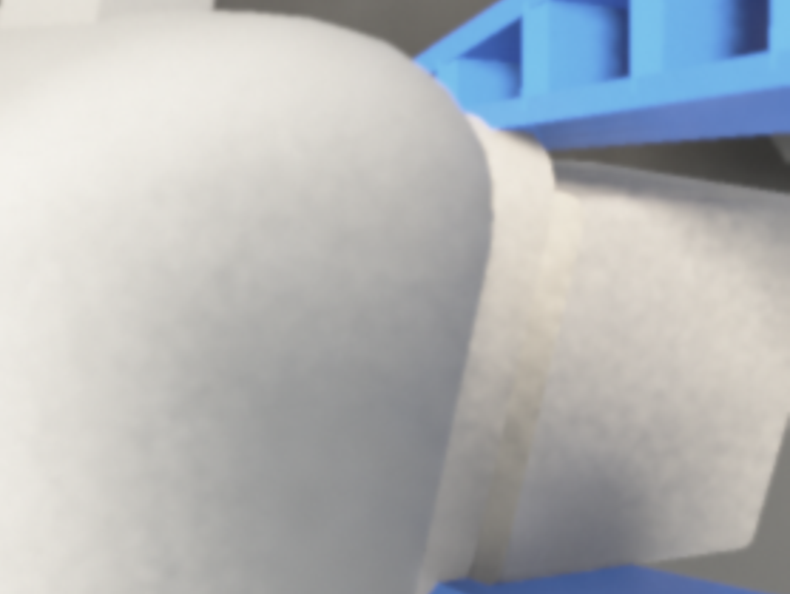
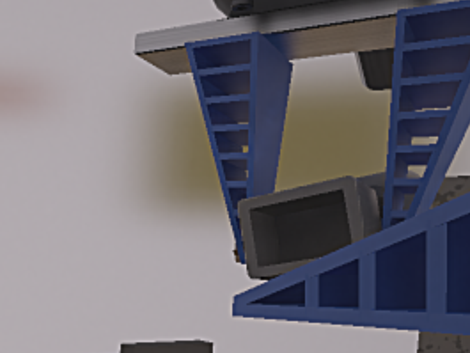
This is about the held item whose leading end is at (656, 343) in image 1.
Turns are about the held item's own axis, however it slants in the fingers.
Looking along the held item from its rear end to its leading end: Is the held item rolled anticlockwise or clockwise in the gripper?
clockwise
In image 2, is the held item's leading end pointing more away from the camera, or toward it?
toward
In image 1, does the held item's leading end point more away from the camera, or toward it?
away
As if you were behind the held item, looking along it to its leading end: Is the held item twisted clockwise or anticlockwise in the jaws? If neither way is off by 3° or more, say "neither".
clockwise
